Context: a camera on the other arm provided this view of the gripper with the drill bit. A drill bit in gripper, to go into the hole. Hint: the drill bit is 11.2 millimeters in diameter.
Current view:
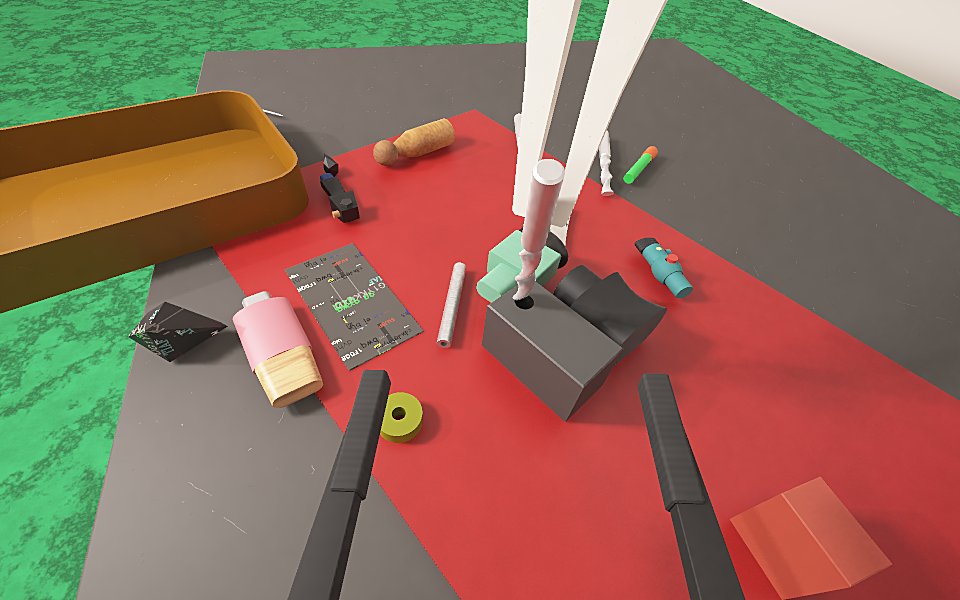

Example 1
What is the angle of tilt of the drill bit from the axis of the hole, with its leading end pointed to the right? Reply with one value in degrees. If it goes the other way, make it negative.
0
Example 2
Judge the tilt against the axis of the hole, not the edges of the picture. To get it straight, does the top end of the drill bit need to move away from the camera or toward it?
Away
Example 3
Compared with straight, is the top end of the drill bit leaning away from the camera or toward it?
Toward
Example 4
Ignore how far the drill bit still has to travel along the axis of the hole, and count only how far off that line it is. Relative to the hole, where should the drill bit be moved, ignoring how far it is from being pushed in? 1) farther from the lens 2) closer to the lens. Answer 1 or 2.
2
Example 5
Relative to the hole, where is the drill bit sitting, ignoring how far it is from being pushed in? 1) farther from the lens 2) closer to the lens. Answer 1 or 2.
1
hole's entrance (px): [524, 301]
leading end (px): [521, 295]
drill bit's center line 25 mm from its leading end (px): [525, 277]
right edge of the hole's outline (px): [533, 304]
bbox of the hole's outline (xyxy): [514, 294, 534, 309]
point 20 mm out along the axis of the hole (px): [529, 278]
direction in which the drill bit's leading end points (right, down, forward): [0.01, 0.37, 0.93]
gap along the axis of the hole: 1 mm
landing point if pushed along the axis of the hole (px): [520, 296]
